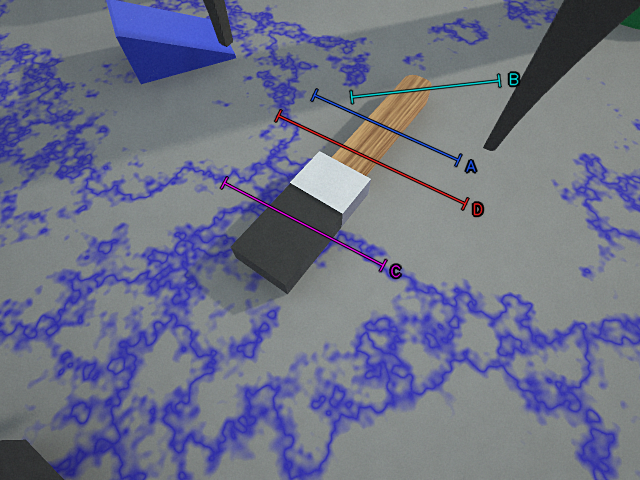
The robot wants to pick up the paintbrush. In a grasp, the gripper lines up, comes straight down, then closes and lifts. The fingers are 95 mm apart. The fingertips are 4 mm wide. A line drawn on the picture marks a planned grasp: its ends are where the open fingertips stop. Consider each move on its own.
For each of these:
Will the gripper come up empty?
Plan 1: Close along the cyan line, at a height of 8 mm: Yes
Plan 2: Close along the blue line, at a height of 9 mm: No
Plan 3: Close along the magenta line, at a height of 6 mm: No
